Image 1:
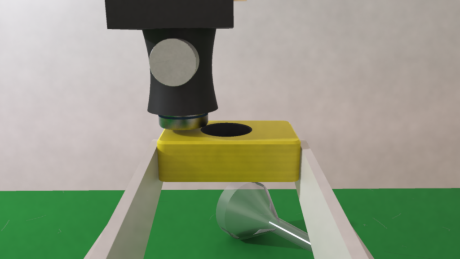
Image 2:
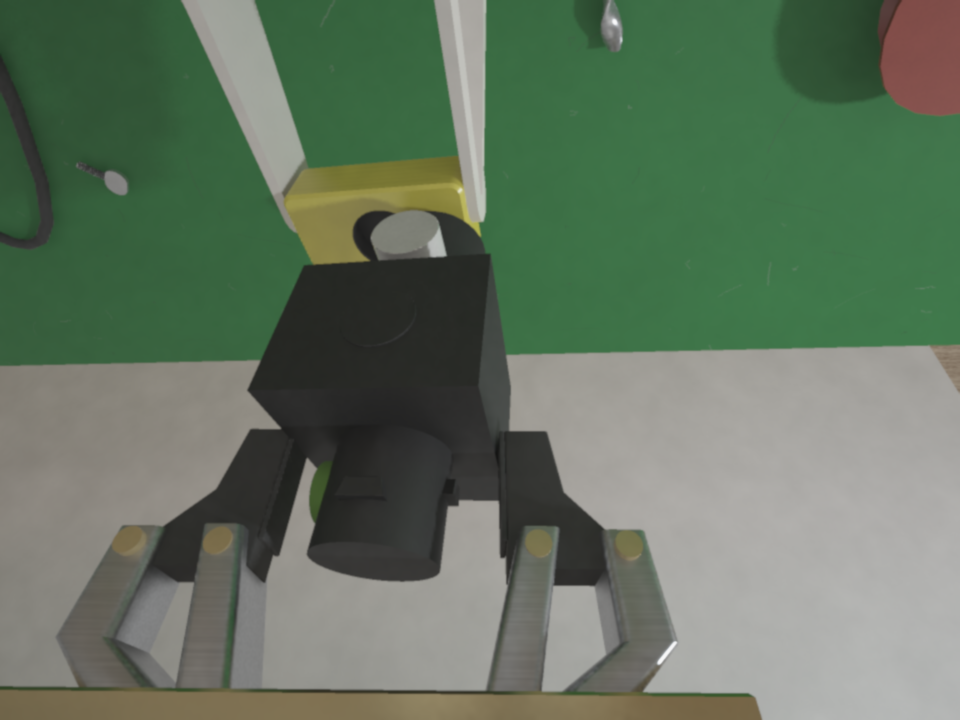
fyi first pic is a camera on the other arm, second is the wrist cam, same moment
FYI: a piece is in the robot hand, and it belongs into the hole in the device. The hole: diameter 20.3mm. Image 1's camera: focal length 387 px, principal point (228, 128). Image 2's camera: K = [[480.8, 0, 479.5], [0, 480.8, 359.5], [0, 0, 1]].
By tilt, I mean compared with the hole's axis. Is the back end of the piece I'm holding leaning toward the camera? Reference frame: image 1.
No.
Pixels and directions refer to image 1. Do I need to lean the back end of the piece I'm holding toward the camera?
Yes.
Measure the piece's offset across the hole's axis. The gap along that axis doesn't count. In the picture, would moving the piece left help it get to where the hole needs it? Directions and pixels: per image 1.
No
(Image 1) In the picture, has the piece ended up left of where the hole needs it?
Yes
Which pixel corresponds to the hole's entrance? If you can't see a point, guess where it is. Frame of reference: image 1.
(226, 129)
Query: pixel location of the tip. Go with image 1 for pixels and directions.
(183, 124)
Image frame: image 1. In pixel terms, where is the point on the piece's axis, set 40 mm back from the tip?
(179, 22)
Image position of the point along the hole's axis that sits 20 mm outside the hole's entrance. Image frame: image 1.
(226, 80)
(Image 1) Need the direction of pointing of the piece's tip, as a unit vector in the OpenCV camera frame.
[0.02, 0.97, 0.24]
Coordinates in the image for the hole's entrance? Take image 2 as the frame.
(386, 240)
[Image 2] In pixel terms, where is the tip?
(439, 238)
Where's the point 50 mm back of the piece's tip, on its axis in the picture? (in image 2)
(412, 373)
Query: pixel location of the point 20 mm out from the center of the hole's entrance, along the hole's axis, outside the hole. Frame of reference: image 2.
(371, 283)
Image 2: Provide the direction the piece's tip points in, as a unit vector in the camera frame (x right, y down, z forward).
[0.07, -0.78, 0.62]
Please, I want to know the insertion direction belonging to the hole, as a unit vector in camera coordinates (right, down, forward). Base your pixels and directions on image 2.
[0.09, -0.76, 0.64]
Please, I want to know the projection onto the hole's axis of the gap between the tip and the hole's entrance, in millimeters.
2.4 mm
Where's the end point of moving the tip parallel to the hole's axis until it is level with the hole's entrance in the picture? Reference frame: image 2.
(440, 234)
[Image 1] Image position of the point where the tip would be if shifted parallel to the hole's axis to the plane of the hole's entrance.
(184, 130)
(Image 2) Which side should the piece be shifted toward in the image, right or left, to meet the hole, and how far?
Left, 14.8 mm
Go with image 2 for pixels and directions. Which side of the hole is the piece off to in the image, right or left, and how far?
Right, 14.8 mm
